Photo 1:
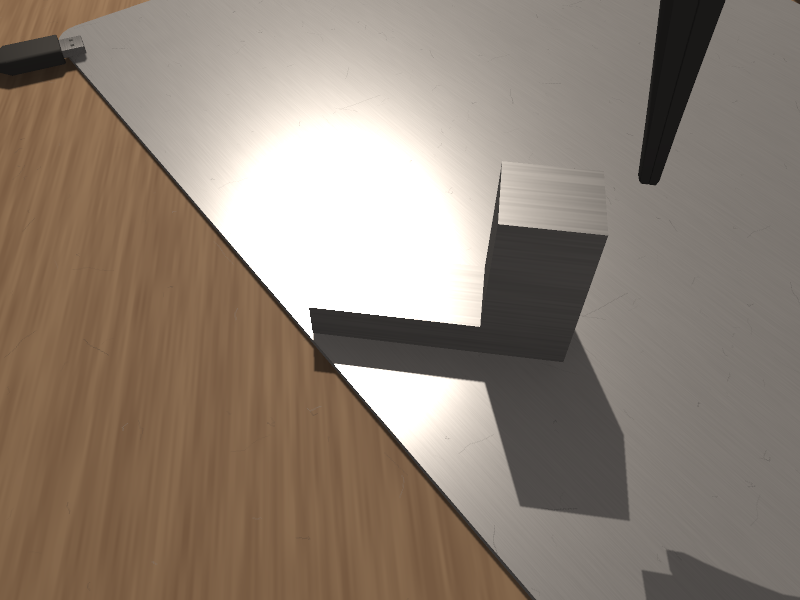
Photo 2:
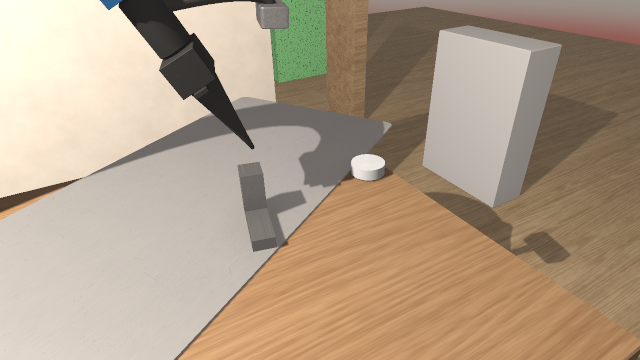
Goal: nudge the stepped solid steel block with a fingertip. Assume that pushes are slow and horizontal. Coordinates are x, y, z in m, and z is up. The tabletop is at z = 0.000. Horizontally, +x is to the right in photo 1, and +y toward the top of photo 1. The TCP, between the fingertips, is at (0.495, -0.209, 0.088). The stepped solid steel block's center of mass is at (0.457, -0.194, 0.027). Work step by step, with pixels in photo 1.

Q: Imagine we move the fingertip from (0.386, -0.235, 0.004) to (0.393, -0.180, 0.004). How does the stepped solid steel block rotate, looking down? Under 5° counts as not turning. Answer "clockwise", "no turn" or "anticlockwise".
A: Center of mass: (489, 278)
Path: (293, 405) to (323, 287)
Looking along the push, its line passes 0.065 m left of the center of mass.
Pushing on the left turns it clockwise.
Answer: clockwise
